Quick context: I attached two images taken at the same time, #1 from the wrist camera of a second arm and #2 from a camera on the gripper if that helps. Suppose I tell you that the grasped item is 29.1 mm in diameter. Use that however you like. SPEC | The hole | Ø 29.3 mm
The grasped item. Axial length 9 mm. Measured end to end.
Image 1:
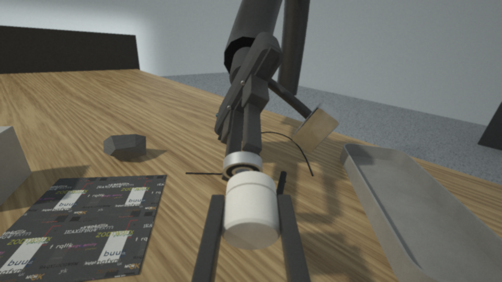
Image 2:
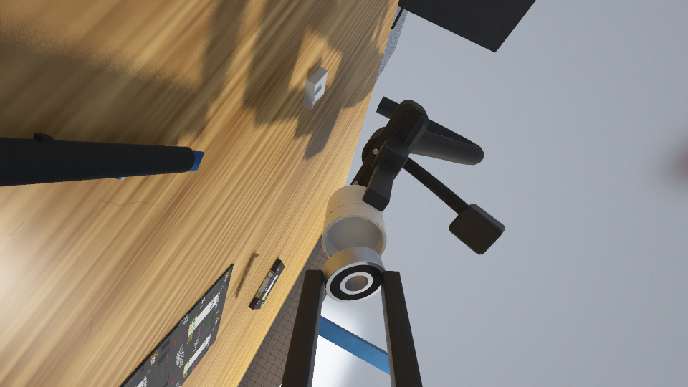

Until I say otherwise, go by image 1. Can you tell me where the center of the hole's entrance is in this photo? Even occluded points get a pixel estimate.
(251, 187)

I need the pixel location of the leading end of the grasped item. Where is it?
(242, 172)

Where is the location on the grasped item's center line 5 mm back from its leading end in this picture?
(242, 166)

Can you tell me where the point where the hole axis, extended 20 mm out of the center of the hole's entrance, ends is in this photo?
(251, 166)

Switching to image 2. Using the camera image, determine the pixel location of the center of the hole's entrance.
(354, 242)

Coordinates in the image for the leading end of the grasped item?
(352, 268)

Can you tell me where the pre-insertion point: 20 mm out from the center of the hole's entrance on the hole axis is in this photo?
(354, 268)

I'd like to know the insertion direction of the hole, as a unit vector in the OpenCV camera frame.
[0.03, -0.44, 0.90]

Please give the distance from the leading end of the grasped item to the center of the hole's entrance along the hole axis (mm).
12.1 mm

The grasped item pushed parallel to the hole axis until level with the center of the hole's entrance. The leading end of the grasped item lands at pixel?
(352, 252)

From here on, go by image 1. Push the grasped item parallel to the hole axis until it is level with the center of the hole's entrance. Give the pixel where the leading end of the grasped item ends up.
(242, 185)

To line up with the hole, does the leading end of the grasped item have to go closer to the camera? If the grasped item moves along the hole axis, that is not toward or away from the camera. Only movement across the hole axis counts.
No

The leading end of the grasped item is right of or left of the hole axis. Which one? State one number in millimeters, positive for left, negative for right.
+6.1

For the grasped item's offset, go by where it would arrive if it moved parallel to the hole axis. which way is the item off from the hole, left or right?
left

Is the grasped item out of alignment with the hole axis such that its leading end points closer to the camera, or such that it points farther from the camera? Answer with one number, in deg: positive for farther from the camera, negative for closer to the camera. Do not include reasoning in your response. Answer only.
+16

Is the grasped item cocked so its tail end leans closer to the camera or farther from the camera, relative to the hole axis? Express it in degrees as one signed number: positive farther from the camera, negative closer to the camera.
-16
